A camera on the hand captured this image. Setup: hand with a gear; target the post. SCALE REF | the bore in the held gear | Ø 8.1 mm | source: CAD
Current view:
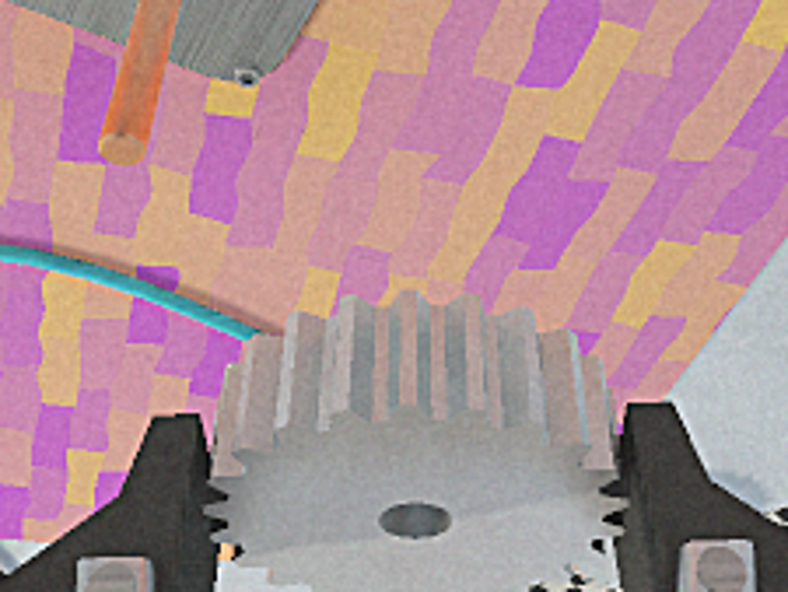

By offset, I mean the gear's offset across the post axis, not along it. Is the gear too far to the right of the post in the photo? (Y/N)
Y
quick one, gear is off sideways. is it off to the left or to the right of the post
to the right
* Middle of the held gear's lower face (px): (416, 410)
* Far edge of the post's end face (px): (121, 165)
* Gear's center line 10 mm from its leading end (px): (415, 489)
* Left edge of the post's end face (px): (100, 150)
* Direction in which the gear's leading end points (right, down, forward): [0.00, -0.66, 0.75]
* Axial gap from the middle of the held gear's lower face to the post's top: 41.3 mm
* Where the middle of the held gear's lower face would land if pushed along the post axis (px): (410, 159)
